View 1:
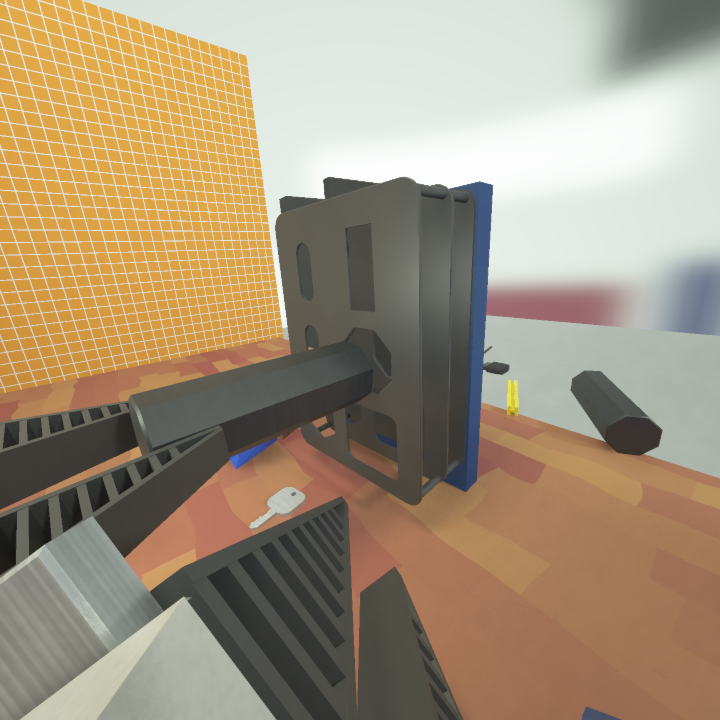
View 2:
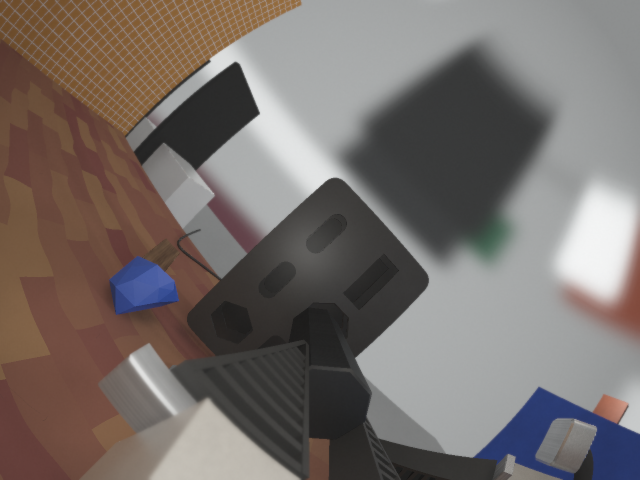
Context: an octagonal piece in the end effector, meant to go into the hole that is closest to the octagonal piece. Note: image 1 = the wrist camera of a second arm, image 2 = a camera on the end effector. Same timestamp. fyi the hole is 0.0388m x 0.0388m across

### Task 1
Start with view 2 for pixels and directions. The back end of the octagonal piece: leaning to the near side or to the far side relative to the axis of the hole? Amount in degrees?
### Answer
1° to the near side

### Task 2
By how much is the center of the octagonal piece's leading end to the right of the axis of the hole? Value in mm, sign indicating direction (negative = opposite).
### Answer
-7

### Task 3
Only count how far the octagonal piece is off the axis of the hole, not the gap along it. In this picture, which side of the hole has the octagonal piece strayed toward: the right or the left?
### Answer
It has strayed toward the left.

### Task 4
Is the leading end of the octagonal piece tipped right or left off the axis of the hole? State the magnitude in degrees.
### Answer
1° left

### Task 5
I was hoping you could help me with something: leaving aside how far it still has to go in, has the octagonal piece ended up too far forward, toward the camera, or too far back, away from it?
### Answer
forward
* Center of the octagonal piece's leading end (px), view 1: (352, 370)
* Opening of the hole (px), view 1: (365, 361)
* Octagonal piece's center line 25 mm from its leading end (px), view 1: (319, 382)
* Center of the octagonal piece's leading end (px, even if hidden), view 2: (314, 329)
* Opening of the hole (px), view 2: (323, 327)
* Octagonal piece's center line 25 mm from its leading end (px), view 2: (315, 339)
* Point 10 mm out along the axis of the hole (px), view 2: (323, 331)
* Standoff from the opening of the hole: 6 mm
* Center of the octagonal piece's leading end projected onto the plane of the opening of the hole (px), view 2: (314, 327)
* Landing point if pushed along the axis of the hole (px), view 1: (360, 368)
